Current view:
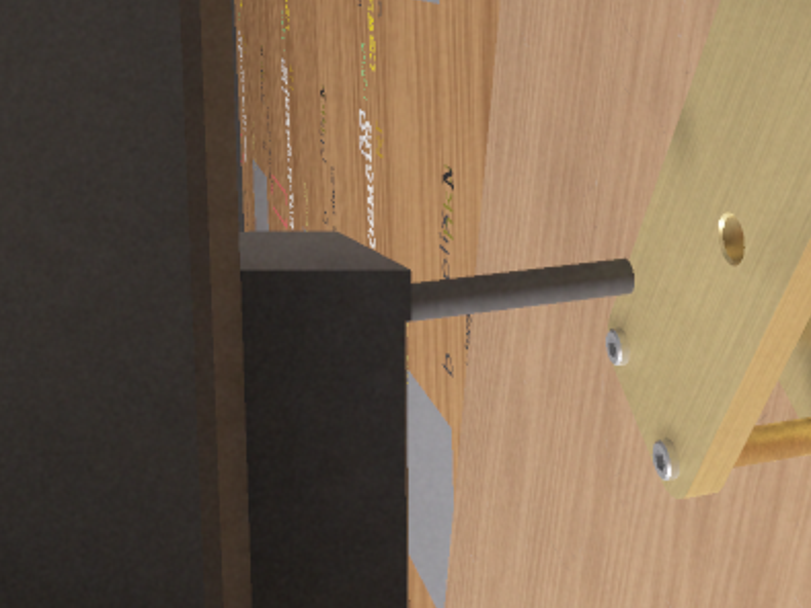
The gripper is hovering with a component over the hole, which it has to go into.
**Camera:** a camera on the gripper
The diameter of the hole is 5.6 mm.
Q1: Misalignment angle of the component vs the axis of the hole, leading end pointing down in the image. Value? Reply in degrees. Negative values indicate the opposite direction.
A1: 0
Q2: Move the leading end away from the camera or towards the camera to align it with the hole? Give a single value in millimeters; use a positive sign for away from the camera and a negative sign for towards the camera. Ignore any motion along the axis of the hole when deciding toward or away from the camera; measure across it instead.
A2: -7
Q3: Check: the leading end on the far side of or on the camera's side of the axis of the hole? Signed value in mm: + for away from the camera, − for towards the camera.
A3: 7
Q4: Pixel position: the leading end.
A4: (627, 276)
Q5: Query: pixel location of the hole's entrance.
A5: (731, 239)
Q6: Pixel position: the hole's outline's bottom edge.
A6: (734, 262)
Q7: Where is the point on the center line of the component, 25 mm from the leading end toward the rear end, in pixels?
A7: (433, 299)
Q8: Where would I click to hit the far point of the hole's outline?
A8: (720, 240)
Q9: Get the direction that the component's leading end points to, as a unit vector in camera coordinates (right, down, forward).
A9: [0.96, -0.06, 0.28]
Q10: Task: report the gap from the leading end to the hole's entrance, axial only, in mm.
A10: 11 mm
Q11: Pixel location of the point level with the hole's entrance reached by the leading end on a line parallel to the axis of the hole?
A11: (706, 266)
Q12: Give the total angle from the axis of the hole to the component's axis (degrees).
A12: 0°
